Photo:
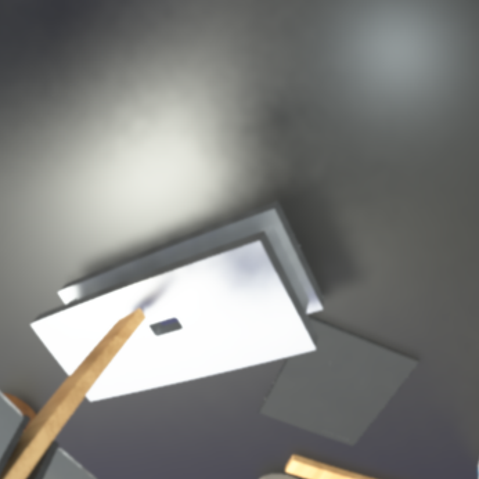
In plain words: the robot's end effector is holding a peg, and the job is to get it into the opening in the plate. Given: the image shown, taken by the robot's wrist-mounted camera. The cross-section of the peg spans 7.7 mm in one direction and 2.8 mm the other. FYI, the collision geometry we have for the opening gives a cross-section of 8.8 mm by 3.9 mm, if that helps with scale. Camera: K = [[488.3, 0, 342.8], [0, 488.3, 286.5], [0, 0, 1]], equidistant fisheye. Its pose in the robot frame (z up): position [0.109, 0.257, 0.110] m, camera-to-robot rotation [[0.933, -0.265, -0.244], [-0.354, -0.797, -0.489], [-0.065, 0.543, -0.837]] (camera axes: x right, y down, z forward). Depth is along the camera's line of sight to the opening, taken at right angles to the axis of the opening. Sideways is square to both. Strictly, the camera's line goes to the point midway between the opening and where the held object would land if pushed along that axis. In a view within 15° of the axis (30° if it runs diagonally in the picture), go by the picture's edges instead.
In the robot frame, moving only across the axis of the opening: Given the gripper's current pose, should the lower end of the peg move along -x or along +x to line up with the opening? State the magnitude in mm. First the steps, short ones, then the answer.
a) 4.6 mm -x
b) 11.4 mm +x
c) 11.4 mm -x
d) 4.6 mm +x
Move right ≈ 7.5 mm, along [0.52, -0.85, 0.00]
Move to the far side ≈ -0.8 mm, along [-0.85, -0.52, 0.00]
x: 7.5 × 0.52 + -0.8 × -0.85 = 4.6 mm
Answer: d

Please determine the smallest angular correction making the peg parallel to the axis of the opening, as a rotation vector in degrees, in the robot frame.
[6, -1, 0]

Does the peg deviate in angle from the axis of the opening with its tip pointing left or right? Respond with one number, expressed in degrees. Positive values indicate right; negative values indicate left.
+5

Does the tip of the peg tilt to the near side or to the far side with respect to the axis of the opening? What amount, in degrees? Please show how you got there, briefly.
If it were straight, the peg would be seen about 46° from end-on
It's seen about 42° from end-on
Its tail end leans 46 - 42 = 4° to the near side, so its tip points to the far side
Answer: Far side, 4°

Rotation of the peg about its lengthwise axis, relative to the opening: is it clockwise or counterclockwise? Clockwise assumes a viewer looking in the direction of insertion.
Counterclockwise

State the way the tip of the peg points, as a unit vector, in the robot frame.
[-0.02, -0.11, -0.99]

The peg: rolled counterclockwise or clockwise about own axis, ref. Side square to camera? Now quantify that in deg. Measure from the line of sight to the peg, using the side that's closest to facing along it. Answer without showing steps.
Clockwise, 17°

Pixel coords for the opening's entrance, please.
[165, 326]

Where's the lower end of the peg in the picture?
[131, 318]

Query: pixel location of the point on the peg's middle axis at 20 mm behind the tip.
[88, 371]

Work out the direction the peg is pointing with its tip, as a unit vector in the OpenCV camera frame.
[0.08, -0.45, 0.89]

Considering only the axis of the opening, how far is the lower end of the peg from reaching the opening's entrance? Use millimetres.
2.9 mm

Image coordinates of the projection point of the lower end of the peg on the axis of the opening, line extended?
[161, 334]

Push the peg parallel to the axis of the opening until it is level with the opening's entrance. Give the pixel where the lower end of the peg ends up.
[136, 311]
